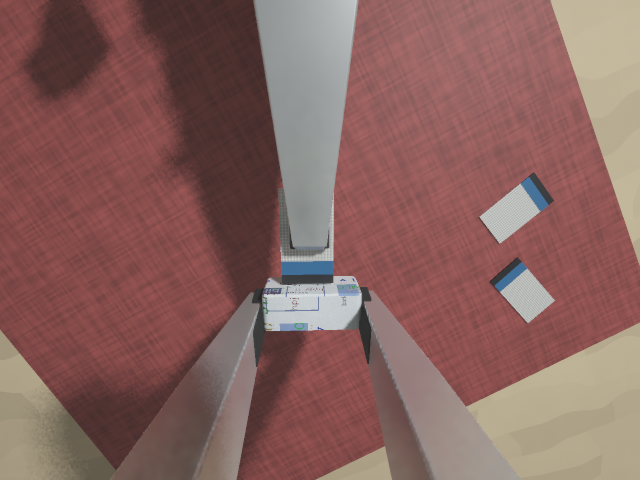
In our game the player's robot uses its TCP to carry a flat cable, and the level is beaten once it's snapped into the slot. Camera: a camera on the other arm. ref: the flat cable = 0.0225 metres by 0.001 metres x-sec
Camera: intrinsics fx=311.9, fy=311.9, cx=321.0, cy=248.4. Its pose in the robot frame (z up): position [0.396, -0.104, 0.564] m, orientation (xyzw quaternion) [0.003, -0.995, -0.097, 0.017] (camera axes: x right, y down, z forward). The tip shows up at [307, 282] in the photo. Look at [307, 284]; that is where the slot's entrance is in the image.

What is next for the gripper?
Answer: It's lined up and straight, so push it straight in.
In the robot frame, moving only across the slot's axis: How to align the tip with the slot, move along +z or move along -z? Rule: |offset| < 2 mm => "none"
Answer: none
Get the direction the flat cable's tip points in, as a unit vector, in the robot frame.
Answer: [-0.02, 1.00, -0.07]
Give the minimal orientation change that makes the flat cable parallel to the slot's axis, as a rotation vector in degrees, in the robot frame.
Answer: [0, 0, 0]
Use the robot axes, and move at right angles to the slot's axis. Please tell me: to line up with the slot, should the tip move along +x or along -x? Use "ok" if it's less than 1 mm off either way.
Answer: ok
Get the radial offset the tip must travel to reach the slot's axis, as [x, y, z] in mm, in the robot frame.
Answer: [0.0, 0.0, 0.0]
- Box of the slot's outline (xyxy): [281, 283, 333, 285]
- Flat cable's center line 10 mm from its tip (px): [307, 261]
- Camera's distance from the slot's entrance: 13.8 cm
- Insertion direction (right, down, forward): [0.00, 0.96, 0.26]
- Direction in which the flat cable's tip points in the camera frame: [0.00, 0.96, 0.26]
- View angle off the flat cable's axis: 69 degrees
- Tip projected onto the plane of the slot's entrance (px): [307, 284]
